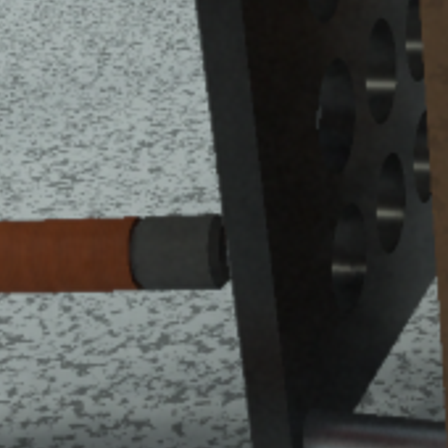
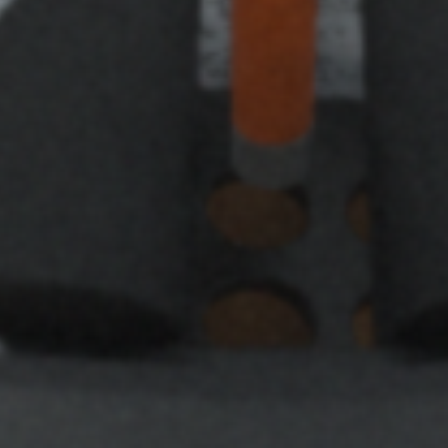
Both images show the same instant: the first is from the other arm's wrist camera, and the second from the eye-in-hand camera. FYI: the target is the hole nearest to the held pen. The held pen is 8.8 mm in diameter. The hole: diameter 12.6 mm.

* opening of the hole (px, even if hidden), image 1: [311, 256]
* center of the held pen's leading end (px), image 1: [227, 251]
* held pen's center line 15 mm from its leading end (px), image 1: [105, 254]
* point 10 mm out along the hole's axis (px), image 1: [230, 251]
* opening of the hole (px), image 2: [258, 205]
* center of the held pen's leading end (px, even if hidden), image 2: [271, 163]
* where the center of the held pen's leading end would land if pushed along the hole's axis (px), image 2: [258, 205]
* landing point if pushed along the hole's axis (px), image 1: [311, 256]

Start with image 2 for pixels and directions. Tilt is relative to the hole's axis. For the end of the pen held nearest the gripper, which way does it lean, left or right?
left
